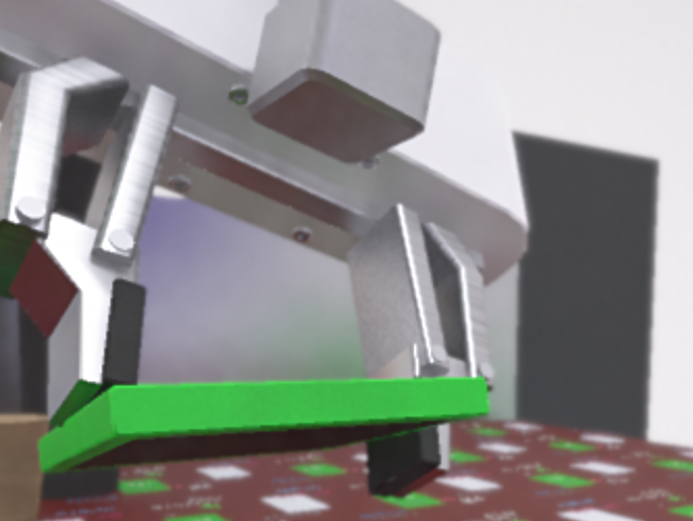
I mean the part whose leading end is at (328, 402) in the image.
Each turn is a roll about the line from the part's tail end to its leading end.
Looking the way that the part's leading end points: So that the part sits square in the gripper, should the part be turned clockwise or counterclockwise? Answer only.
counterclockwise
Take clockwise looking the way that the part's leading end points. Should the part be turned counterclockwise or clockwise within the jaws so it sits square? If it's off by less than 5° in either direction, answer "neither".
counterclockwise
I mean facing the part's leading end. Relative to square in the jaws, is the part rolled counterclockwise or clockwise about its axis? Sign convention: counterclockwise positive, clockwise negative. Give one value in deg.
16
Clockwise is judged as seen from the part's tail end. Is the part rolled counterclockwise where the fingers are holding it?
no
